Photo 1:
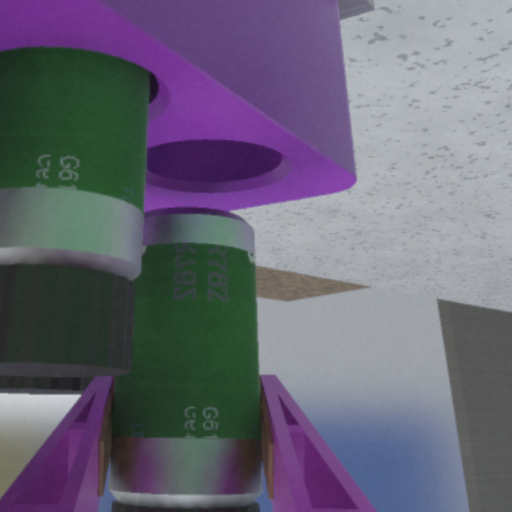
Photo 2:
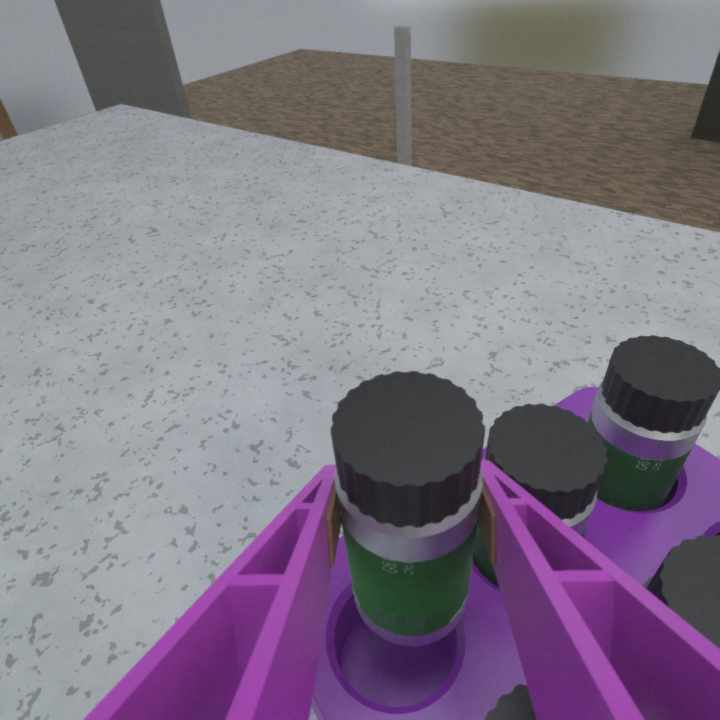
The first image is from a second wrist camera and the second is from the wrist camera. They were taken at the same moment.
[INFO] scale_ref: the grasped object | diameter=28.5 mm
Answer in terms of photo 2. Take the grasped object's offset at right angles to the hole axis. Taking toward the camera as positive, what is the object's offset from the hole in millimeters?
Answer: -6.5 mm

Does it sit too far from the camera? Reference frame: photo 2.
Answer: Yes.

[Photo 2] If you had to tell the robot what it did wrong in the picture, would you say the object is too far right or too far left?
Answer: I'd say it's too far right.
